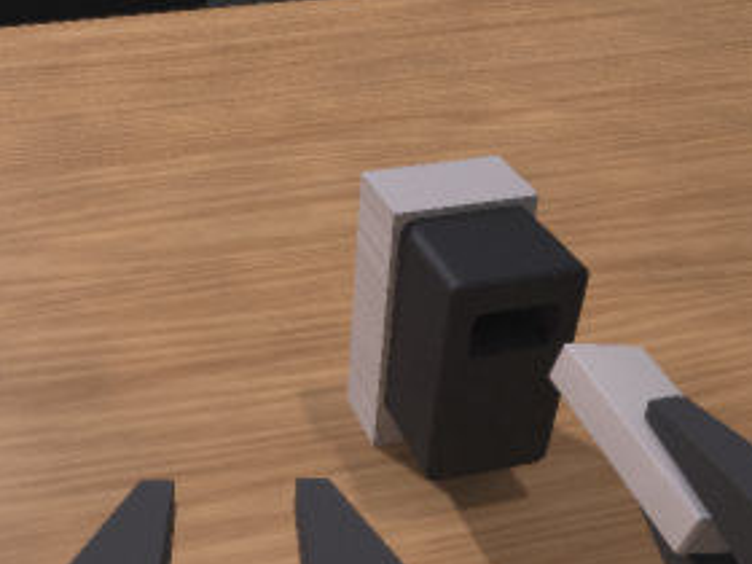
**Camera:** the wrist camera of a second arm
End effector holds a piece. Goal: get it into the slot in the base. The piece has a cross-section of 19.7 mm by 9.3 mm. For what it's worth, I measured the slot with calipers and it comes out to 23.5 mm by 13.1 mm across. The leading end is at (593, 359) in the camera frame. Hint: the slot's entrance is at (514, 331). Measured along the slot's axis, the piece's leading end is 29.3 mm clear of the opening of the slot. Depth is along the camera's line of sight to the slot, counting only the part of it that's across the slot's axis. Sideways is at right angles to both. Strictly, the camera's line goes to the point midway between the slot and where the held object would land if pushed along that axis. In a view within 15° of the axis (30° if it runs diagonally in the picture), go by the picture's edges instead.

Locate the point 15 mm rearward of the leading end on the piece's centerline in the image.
(628, 403)

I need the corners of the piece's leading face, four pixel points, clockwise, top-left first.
(565, 343), (637, 346), (620, 375), (550, 373)

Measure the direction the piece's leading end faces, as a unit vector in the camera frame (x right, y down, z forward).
[-0.23, -0.67, 0.71]

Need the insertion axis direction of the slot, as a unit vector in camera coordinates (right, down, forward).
[-0.25, -0.63, 0.74]

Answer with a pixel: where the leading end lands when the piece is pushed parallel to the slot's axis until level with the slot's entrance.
(532, 291)

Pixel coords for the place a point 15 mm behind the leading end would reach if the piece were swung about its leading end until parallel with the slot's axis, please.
(630, 400)

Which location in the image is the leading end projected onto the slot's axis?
(571, 400)

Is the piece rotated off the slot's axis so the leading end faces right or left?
Right

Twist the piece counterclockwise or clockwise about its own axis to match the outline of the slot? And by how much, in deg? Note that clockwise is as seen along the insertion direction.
12 degrees counterclockwise

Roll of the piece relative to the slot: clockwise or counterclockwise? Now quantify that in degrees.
12 degrees clockwise

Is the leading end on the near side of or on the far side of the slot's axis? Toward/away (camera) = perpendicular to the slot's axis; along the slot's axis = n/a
Near side

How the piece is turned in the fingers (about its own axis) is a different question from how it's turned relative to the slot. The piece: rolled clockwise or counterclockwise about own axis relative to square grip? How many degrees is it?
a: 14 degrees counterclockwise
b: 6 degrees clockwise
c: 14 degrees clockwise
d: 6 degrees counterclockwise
c

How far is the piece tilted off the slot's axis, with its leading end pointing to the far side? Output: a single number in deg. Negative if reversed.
-2
